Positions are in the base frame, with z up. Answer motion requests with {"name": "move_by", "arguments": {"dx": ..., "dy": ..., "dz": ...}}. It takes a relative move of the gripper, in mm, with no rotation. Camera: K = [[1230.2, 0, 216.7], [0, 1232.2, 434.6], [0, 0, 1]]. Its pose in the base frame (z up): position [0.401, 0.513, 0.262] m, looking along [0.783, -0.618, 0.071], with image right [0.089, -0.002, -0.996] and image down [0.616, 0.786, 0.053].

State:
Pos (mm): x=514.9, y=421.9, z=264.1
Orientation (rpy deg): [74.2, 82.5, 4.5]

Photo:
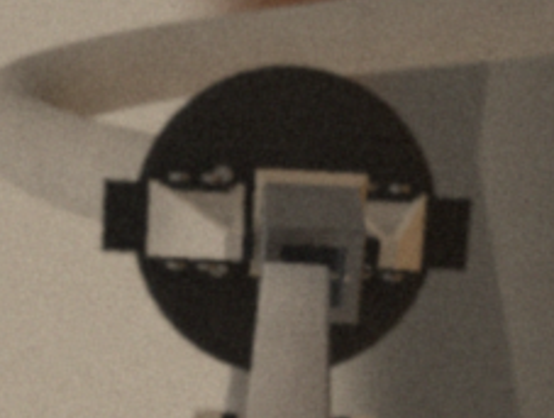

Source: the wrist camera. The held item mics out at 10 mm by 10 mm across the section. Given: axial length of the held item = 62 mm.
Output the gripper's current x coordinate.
514.9

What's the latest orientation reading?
[74.2, 82.5, 4.5]

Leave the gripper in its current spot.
{"name": "move_by", "arguments": {"dx": 0.0, "dy": 0.0, "dz": 0.0}}
